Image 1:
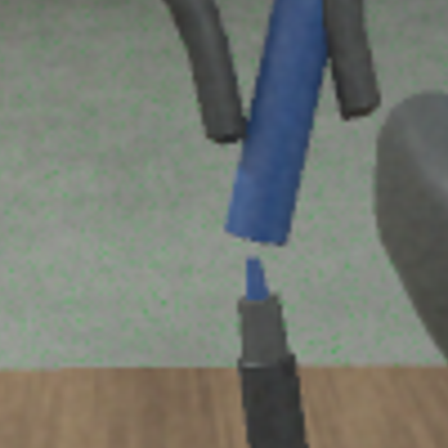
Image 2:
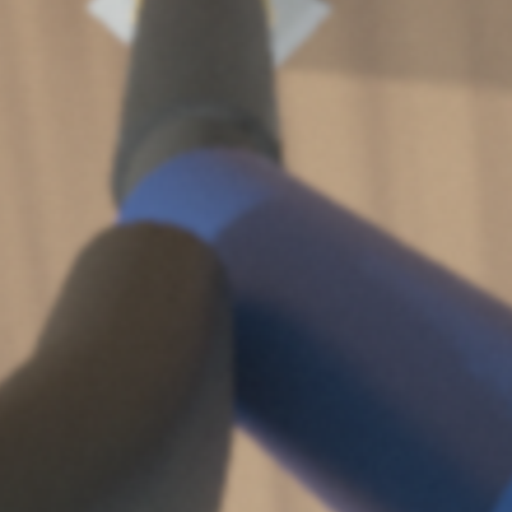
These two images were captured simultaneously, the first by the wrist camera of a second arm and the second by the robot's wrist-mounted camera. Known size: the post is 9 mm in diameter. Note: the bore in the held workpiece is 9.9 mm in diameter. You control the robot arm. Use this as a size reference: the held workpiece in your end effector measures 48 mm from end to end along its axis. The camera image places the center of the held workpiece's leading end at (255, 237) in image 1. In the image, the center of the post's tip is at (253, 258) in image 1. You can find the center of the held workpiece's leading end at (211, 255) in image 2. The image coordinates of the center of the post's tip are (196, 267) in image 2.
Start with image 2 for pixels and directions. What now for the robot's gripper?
Tilt the held workpiece's rear end 19° to the left, pivoting on its leading end. Shift the held workpiece 0.8 mm to the left and 1.8 mm away from the viewer. Then push it straight on.

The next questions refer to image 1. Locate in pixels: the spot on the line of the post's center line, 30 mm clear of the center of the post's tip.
(232, 102)

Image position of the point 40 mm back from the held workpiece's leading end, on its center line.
(299, 32)

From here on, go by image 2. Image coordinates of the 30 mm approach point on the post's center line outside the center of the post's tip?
(191, 452)

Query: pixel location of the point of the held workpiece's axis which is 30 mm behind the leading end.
(430, 416)

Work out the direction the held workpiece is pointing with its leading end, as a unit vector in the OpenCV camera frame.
[-0.40, -0.20, 0.89]

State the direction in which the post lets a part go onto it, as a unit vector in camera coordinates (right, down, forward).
[-0.08, -0.24, 0.97]

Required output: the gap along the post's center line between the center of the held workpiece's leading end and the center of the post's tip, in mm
3.7 mm

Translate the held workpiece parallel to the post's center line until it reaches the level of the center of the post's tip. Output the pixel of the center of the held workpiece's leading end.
(211, 237)

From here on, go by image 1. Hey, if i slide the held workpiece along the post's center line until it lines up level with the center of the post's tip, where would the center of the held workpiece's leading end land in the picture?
(258, 256)
